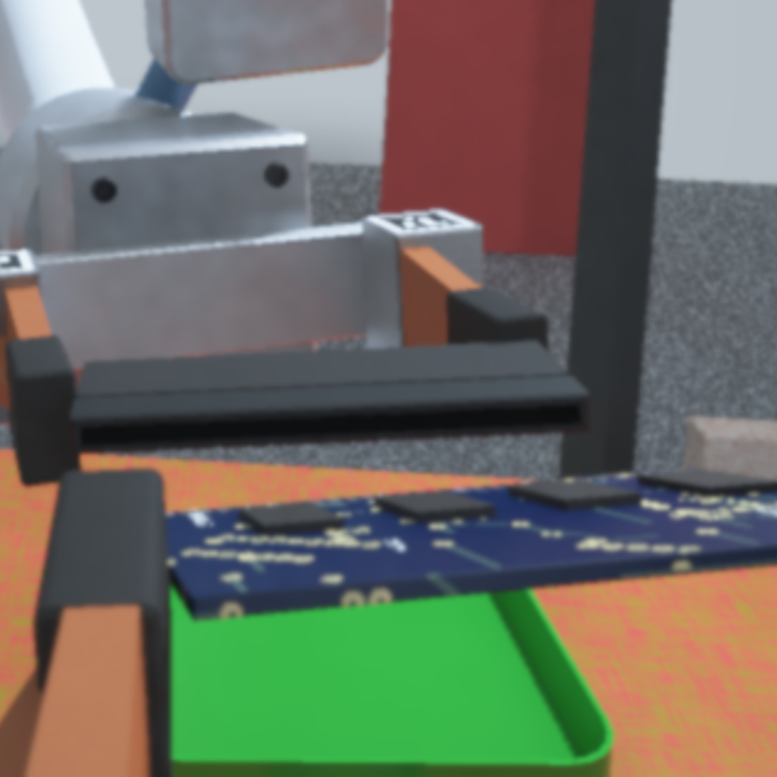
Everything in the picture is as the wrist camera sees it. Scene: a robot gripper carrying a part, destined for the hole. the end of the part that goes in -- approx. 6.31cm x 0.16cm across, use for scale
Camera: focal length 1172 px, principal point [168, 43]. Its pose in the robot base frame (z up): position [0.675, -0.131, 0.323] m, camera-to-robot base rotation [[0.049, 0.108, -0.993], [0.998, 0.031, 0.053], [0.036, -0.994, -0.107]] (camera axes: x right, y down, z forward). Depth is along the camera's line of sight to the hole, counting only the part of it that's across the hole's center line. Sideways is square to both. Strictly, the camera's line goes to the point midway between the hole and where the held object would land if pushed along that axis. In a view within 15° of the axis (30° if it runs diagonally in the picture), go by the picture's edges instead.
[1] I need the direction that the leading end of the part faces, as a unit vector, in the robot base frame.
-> [-0.93, -0.05, -0.37]
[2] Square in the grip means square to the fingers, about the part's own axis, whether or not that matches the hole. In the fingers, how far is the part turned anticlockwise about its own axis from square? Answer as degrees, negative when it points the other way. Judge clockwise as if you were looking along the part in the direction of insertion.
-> +1
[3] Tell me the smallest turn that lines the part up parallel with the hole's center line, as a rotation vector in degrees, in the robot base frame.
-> [2, 18, -6]
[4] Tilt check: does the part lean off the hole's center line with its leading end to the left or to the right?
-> Left
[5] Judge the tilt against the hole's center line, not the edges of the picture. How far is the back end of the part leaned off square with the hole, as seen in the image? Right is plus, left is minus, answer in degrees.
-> 13°
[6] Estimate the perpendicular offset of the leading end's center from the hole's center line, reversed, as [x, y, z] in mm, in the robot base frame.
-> [-0.5, -7.5, -0.4]
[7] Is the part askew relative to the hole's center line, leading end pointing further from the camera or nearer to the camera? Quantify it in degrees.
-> 15° further
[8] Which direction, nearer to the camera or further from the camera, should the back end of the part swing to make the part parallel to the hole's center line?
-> Further
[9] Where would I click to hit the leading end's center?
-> [422, 498]
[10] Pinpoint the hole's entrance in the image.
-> [329, 425]
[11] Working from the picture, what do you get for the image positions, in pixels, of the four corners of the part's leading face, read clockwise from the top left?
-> [146, 513], [682, 468], [685, 483], [147, 529]
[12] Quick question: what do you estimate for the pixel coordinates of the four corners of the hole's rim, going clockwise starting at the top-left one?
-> [81, 426], [578, 404], [579, 424], [82, 446]
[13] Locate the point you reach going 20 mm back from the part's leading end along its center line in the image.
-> [490, 520]
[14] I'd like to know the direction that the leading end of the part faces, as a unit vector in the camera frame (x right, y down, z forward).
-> [-0.11, 0.27, 0.96]
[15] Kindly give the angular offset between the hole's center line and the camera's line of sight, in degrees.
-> 22
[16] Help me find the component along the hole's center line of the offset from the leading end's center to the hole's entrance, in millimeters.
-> 21.6
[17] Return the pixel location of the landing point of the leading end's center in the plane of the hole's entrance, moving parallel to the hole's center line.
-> [388, 424]
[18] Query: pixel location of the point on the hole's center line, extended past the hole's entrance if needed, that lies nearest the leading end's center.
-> [354, 498]
